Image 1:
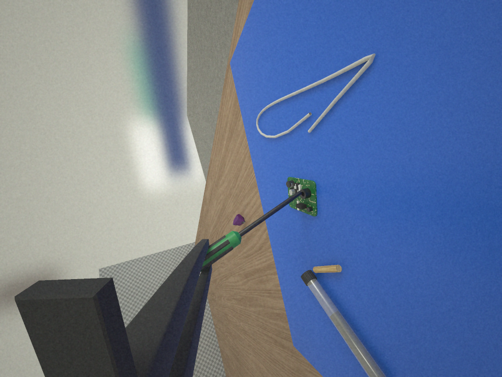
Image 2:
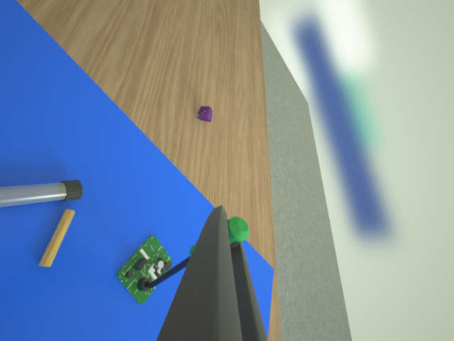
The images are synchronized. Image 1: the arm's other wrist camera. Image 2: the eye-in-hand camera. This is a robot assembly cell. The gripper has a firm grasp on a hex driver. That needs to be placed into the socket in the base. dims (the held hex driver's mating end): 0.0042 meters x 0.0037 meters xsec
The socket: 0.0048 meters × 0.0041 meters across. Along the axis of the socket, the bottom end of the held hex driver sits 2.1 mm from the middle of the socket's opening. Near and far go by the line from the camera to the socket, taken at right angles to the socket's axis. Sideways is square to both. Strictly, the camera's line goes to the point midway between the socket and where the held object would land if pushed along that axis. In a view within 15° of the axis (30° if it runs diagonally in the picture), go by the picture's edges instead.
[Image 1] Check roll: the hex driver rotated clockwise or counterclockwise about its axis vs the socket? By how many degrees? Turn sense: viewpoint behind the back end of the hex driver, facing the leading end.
Unclear from this view: probably between 10 degrees clockwise and 39 degrees counterclockwise. A closer look or another angle would help.
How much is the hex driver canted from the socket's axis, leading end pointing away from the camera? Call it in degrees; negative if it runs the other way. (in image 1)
-7
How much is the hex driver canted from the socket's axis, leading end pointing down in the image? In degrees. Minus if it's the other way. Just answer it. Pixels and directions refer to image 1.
-20
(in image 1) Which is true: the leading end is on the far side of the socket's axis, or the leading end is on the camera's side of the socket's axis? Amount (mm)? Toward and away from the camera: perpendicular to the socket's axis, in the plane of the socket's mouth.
0.6 mm to the camera's side
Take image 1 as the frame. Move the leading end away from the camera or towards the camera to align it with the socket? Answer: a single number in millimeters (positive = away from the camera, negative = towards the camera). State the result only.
0.6
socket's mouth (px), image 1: (302, 194)
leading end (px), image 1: (300, 192)
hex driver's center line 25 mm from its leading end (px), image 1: (279, 207)
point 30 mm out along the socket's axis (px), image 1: (274, 200)
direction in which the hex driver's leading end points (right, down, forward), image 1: [0.81, -0.51, 0.27]
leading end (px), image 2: (150, 286)
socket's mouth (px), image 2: (147, 284)
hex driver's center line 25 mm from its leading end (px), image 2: (164, 276)
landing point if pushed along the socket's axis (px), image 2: (148, 286)
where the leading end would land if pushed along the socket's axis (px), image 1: (302, 191)
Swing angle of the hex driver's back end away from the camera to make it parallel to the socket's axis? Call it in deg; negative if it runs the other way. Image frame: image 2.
16
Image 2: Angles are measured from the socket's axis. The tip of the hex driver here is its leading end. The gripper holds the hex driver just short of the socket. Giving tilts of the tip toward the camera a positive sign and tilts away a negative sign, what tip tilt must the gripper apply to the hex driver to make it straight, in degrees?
+16°
